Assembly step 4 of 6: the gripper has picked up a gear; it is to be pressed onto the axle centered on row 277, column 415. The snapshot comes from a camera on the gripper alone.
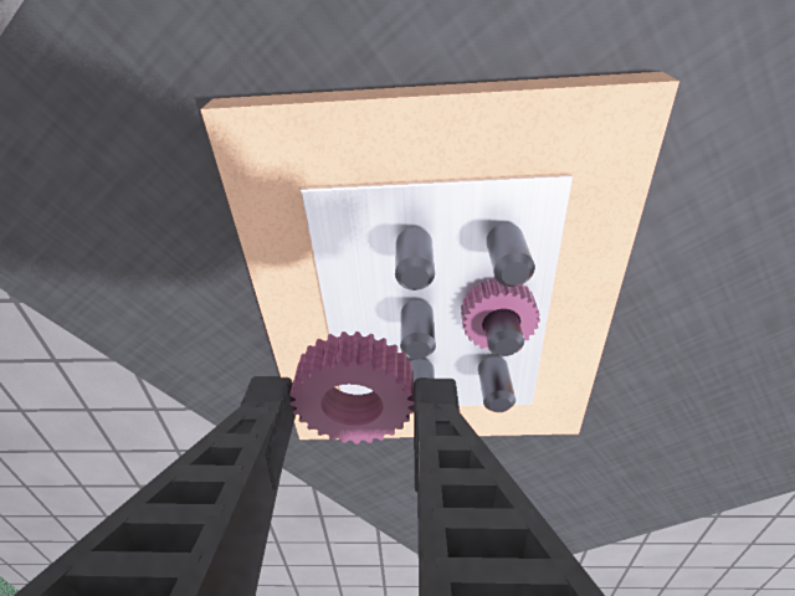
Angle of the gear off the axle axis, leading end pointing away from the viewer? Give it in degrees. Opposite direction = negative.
0.0

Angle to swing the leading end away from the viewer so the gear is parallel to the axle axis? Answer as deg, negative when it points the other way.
0.0

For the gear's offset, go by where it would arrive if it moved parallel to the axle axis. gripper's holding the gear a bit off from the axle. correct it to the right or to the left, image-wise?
to the right

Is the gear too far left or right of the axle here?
left
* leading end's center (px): (355, 374)
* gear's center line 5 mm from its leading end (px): (353, 391)
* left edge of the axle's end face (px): (401, 277)
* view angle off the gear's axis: 46.7 deg
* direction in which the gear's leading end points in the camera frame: [0.02, -0.62, 0.78]
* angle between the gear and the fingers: 6.3 deg
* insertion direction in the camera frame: [0.02, -0.62, 0.78]

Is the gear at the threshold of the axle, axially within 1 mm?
no
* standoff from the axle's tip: 39.4 mm
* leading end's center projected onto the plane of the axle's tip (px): (366, 277)
